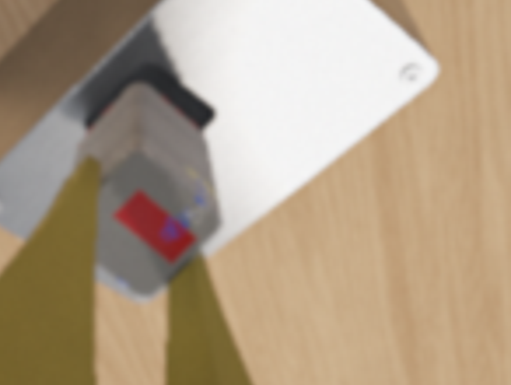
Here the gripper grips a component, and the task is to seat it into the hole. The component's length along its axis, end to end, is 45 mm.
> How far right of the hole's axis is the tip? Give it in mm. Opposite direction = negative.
-2.7
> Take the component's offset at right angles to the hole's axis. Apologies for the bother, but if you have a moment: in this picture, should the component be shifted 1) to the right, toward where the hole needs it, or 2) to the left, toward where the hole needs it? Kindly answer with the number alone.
1
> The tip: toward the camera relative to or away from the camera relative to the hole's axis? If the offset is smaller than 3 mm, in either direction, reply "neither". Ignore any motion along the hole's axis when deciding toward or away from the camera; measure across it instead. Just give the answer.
neither
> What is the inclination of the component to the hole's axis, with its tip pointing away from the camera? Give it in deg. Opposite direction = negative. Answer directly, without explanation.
21
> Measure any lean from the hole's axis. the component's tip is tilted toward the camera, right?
no
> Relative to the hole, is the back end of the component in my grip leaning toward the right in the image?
No
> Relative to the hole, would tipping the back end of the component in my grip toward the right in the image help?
Yes
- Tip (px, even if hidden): [142, 146]
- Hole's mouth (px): [151, 119]
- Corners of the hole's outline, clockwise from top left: [76, 125], [148, 56], [225, 113], [153, 176]
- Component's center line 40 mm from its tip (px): [142, 217]
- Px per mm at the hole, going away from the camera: 3.6
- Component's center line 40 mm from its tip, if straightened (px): [160, 279]
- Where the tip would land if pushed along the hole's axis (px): [140, 125]
